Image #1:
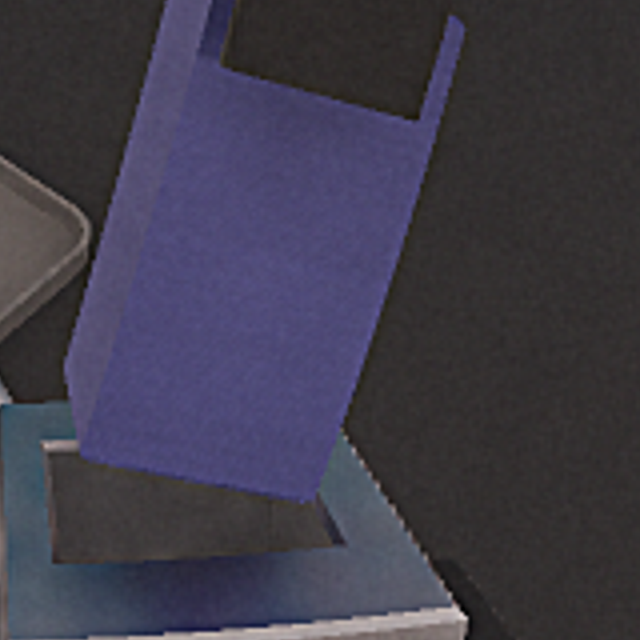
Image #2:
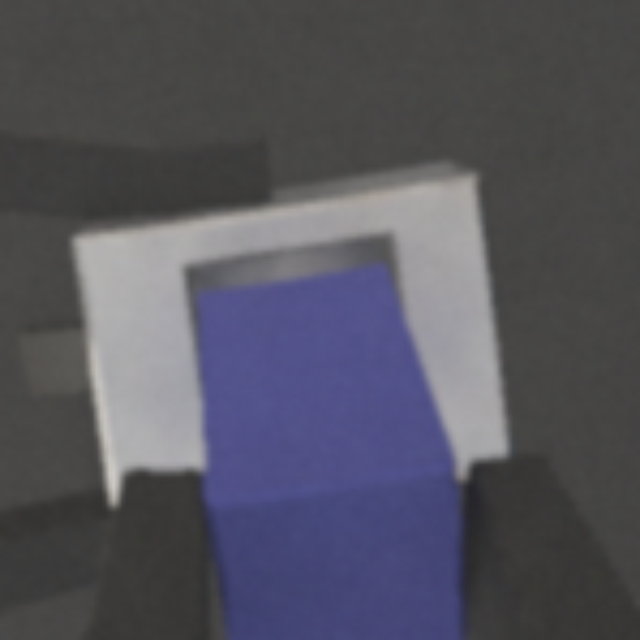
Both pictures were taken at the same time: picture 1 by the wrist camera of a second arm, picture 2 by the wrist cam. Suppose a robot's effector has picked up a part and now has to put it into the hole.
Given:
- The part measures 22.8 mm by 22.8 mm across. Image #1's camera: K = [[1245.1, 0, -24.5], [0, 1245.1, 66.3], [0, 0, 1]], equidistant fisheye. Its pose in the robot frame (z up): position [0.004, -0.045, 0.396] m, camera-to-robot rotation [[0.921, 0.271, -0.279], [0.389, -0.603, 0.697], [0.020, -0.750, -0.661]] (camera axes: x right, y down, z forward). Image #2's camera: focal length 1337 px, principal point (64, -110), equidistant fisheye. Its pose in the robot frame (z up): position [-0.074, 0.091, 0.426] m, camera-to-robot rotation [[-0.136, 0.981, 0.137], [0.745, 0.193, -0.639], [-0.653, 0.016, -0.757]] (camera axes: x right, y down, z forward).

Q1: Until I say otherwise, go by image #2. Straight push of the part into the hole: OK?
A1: Not yet. Tilt the part's back end 3° to the left and 16° toward the top of the picture, pivoting on its tip. Then push it straight in.
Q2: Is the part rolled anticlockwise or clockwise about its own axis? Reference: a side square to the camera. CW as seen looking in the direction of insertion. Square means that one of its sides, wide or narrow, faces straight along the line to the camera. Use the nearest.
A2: clockwise
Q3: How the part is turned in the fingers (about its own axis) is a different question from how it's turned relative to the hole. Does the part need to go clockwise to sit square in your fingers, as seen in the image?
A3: Yes
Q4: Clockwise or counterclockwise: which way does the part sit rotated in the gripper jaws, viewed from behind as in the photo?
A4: Counterclockwise
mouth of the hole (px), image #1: (181, 491)
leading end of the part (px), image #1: (178, 437)
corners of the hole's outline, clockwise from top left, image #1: (47, 444), (277, 432), (336, 542), (61, 560)
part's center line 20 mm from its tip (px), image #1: (238, 250)
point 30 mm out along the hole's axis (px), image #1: (187, 207)
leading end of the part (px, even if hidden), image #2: (302, 358)
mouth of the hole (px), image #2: (302, 352)
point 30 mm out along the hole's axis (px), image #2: (313, 407)
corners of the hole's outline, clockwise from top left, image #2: (188, 269), (389, 237), (414, 431), (216, 461)
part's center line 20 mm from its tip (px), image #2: (317, 440)
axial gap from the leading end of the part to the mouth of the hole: 6.3 mm
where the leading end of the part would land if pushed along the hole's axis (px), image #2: (300, 348)
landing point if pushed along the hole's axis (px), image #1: (177, 492)
